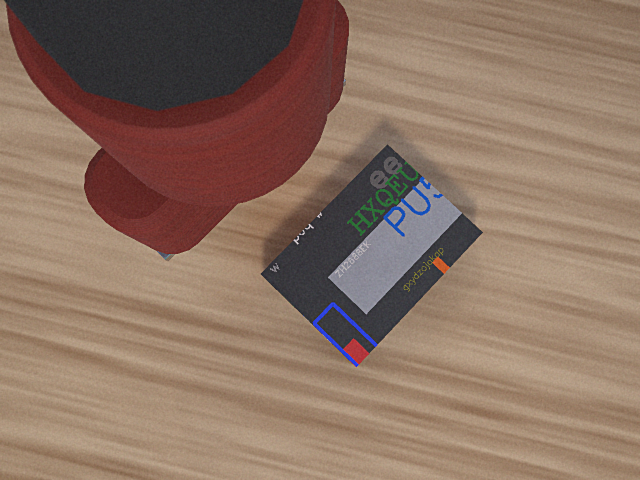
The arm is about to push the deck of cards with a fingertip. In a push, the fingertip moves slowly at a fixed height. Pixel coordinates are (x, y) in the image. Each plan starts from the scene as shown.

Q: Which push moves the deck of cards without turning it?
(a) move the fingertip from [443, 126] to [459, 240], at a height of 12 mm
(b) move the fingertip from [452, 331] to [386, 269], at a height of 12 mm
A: (b)

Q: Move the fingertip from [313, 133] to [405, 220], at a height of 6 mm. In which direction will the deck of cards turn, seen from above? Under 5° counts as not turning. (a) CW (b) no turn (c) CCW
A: a

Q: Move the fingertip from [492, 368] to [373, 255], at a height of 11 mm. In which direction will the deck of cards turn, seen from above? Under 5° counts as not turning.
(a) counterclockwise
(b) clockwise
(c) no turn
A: c

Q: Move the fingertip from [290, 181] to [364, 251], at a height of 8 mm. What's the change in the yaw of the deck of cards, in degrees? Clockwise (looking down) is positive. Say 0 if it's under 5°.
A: 0

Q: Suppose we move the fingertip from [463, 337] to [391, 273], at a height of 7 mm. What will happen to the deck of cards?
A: It slides along with almost no turn.

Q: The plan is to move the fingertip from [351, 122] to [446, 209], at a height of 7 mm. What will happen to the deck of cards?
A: It slides, and turns clockwise by about 40° (seen from above).

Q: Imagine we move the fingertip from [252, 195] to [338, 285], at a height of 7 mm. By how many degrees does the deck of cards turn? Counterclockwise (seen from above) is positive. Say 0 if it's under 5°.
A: 18

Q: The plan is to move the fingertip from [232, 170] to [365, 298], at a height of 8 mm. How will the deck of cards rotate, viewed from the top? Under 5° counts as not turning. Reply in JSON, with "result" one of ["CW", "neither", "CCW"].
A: {"result": "CCW"}

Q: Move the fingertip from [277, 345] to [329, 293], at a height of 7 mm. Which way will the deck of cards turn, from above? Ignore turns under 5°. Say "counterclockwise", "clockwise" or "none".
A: none

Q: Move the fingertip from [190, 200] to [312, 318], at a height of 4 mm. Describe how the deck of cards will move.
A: It slides, and turns counterclockwise by about 30° (seen from above).

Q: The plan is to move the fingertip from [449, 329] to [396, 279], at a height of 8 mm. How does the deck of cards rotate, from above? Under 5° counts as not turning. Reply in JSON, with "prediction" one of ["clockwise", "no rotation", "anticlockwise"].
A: {"prediction": "no rotation"}

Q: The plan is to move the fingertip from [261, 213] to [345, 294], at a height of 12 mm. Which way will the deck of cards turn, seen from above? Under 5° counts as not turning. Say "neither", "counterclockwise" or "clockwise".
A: counterclockwise

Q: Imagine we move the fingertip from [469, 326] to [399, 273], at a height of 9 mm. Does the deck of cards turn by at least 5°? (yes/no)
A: no
